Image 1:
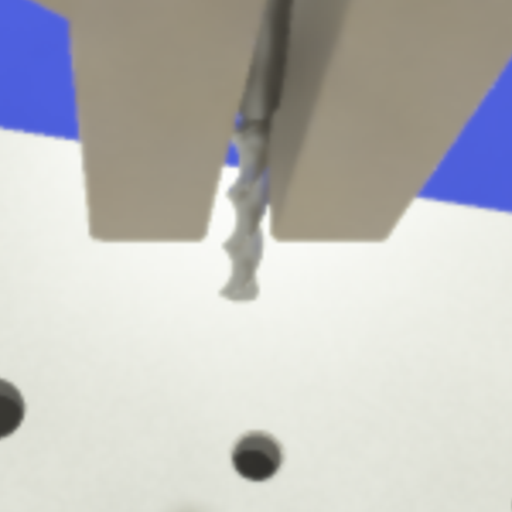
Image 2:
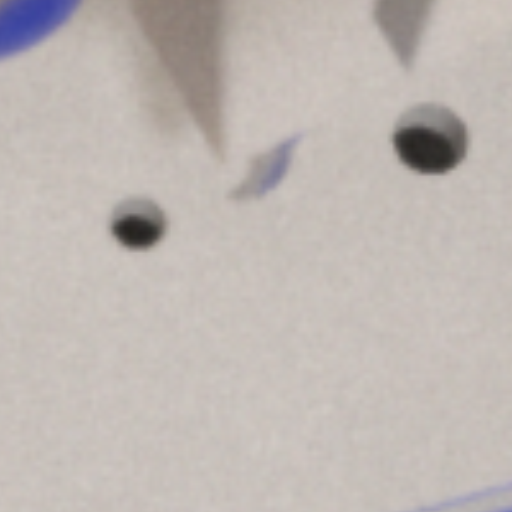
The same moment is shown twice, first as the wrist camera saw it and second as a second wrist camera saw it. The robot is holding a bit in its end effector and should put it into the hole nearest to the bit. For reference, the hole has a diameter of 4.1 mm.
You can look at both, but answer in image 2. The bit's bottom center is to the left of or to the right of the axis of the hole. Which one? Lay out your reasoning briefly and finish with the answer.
Bottom at [250, 190], hole at [138, 220]
Gap along the axis ≈ 18.1 mm
Pushed straight in, it lands at [220, 282]
Its miss has a component of 95.1 px to the right
Scale that way ≈ 13.81 px/mm
Offset = 95.1 / 13.81 = 6.9 mm
Final answer: Right
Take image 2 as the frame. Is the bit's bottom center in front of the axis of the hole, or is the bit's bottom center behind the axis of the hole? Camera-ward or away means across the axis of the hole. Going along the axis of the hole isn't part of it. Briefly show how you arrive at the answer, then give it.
Image 2: bottom at [250, 190], hole at [138, 220]
Image 1: bottom at [238, 293], hole at [257, 456]
Let g be the gap along the axis, d the offset away from image 2's camera, and s the offset to the right in image 2
s ≈ 6.9 mm
In image 2 it looks 3.1 mm out along the axis: 0.35 g + 0.93 d - 0.06 s = 3.1
In image 1 it looks 11.1 mm out along the axis: 0.32 g - 0.87 d + 0.36 s = 11.1
Solving: g = 18.4 mm, d = -3.1 mm
Final answer: In front
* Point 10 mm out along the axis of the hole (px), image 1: [270, 417]
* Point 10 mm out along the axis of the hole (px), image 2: [147, 169]
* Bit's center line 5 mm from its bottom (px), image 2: [264, 161]
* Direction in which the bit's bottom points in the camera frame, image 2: [-0.08, 0.23, 0.97]
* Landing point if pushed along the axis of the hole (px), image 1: [218, 379]
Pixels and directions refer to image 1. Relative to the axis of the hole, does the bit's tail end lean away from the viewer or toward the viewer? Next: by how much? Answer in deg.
Away, 1°
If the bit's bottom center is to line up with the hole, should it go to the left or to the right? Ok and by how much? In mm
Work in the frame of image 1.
Right, 4.9 mm
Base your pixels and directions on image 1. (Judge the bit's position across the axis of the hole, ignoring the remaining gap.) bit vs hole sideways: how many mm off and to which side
4.9 mm, left
